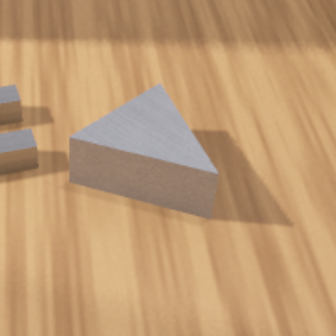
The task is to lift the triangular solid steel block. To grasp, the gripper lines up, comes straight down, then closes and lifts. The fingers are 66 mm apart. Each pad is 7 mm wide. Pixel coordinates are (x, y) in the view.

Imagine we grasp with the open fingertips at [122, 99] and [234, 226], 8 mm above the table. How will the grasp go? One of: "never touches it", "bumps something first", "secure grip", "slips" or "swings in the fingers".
secure grip
